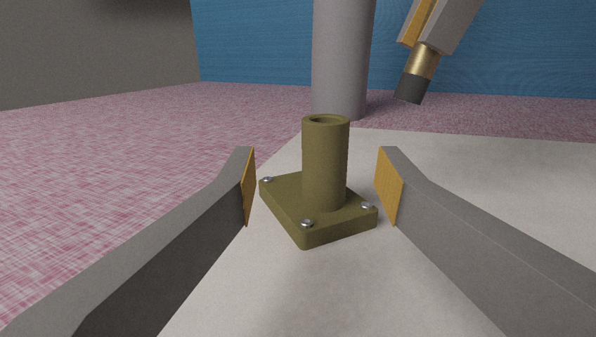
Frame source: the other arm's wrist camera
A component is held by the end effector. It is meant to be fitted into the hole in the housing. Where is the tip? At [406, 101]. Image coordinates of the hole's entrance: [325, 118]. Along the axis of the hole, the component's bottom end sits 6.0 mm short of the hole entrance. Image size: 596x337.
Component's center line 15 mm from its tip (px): [418, 72]
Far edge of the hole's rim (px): [327, 115]
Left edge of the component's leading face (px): [392, 97]
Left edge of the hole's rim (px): [311, 118]
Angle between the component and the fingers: 5°
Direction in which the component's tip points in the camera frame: [-0.29, 0.91, 0.30]
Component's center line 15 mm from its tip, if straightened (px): [410, 71]
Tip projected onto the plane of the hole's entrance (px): [404, 113]
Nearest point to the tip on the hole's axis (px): [325, 106]
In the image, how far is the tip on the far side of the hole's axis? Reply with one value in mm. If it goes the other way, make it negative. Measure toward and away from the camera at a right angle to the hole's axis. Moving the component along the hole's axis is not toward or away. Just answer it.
+20.2
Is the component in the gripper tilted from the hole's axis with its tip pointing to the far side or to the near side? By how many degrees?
9° to the near side
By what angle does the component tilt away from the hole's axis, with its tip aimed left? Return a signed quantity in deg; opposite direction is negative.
+16
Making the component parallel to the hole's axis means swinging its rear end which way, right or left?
Left
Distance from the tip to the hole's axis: 43.8 mm
